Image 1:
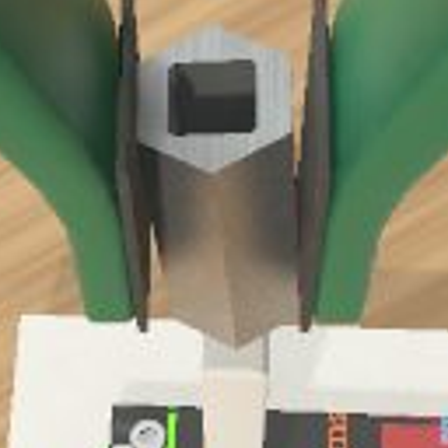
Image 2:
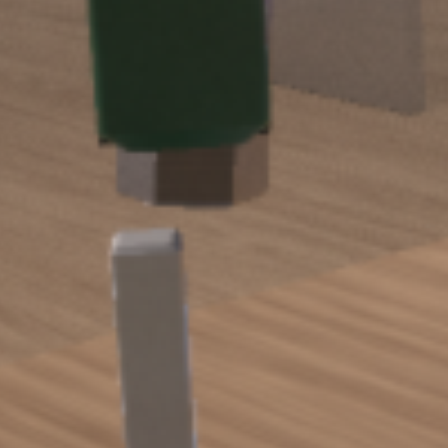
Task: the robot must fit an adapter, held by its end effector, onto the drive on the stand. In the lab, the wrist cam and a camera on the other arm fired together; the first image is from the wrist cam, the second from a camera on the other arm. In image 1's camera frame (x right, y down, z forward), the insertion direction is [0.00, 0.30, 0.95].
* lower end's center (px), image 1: (237, 286)
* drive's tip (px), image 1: (236, 345)
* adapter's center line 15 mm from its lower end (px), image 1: (225, 194)
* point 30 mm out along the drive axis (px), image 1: (239, 186)
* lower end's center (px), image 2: (192, 195)
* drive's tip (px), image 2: (145, 237)
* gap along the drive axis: 3.6 mm
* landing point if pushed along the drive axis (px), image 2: (194, 233)
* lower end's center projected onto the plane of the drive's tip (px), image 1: (236, 302)

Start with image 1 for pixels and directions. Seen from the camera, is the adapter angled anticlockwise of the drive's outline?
Yes

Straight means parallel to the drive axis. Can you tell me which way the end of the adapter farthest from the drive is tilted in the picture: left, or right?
Left

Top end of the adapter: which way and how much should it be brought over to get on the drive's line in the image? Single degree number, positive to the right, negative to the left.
4°

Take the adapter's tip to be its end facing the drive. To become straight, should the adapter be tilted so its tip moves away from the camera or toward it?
It should be tilted so its tip moves away from the camera.

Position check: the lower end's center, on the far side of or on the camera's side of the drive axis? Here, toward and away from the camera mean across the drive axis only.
far side

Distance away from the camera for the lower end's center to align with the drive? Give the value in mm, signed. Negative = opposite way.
-4.4
